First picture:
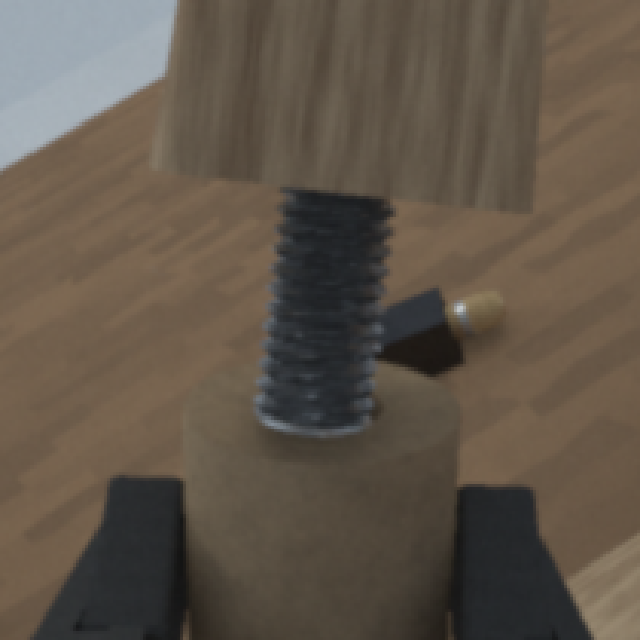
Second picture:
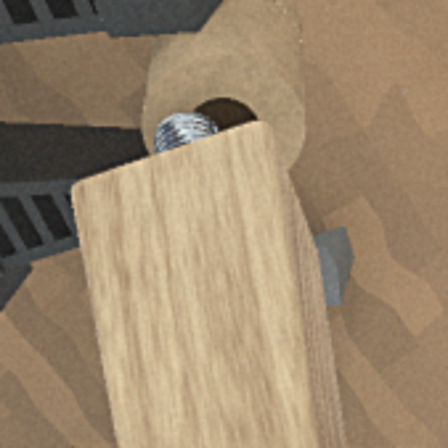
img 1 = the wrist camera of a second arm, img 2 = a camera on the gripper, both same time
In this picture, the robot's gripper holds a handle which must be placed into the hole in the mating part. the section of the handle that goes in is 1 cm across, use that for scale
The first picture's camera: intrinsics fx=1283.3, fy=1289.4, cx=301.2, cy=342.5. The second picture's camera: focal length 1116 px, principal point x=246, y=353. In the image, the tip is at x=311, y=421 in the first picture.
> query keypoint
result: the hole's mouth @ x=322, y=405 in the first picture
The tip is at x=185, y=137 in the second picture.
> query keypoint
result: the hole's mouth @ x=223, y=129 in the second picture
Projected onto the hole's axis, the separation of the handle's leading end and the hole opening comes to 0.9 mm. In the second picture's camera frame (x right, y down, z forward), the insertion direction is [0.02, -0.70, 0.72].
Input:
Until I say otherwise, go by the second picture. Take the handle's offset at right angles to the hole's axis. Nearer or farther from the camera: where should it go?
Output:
nearer
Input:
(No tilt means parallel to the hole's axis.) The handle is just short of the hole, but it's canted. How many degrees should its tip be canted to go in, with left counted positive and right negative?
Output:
-9°
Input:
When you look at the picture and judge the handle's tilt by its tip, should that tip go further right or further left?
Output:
The tip should go further right.
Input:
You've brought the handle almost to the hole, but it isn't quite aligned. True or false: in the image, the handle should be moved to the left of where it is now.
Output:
False
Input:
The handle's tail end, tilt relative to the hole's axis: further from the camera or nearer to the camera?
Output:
further
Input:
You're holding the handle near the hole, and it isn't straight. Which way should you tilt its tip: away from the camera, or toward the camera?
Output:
away
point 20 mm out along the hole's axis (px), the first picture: x=325, y=178
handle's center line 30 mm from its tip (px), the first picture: x=355, y=51
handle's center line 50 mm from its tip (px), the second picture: x=227, y=389
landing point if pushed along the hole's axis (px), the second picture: x=186, y=134
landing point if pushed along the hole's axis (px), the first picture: x=311, y=431
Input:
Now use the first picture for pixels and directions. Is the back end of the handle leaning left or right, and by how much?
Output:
Right, 6°
